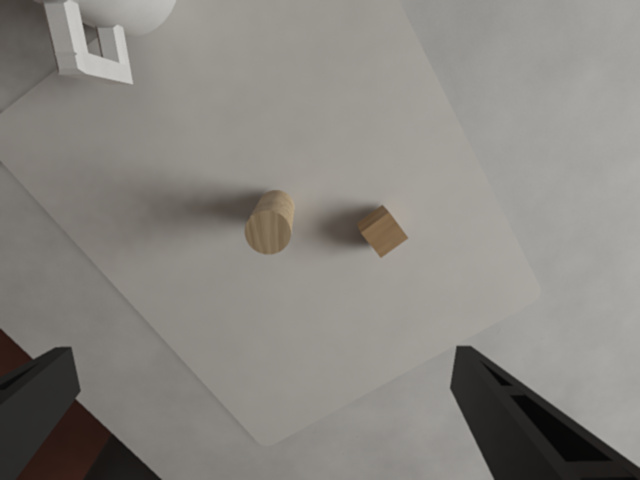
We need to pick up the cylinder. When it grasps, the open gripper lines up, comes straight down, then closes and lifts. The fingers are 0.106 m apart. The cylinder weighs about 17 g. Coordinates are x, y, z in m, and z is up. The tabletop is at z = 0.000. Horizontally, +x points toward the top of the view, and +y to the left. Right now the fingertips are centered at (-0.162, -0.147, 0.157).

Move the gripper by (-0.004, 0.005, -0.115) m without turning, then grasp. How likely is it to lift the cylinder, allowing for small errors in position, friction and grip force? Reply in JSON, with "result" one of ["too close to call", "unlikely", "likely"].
{"result": "too close to call"}

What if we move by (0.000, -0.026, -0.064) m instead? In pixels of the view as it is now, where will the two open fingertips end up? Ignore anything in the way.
(220, 276) and (455, 277)

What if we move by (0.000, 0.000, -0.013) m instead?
(100, 343) and (437, 342)

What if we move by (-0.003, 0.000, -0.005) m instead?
(88, 367) and (445, 365)

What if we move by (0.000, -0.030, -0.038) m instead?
(216, 303) and (490, 303)

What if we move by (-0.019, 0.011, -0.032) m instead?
(106, 358) and (387, 357)

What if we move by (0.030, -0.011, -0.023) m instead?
(137, 241) and (469, 244)

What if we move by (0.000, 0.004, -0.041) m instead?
(129, 301) and (404, 302)
